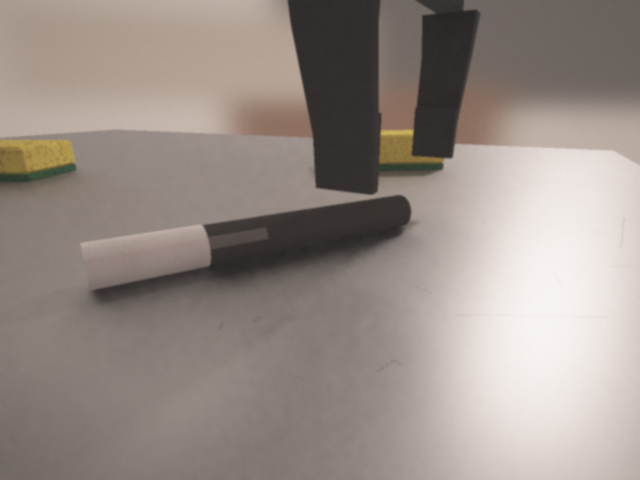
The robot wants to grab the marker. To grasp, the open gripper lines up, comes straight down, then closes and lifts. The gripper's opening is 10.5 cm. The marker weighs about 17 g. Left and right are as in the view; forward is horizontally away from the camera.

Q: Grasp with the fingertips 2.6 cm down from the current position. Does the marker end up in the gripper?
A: No
